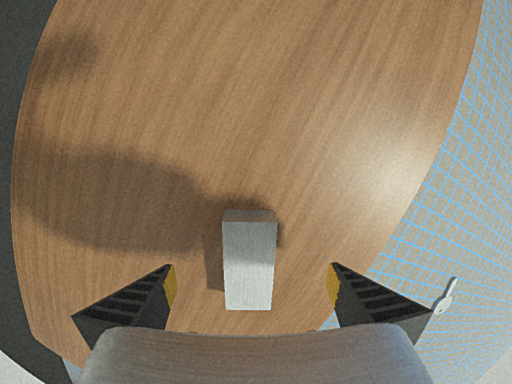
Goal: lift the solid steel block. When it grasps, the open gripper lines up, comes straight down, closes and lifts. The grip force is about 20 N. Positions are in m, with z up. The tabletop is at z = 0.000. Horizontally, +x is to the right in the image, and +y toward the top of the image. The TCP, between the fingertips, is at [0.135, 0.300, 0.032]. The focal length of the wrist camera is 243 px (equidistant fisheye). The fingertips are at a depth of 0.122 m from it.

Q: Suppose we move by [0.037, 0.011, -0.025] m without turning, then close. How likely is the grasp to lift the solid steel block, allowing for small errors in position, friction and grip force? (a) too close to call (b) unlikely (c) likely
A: b

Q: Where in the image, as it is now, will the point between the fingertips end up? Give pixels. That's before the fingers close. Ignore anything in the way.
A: [311, 236]

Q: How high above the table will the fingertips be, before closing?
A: 0.007 m

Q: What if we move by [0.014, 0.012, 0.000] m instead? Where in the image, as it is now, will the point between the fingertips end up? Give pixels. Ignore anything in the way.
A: [279, 258]

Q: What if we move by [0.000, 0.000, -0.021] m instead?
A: [251, 257]

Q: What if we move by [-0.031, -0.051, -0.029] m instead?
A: [210, 307]
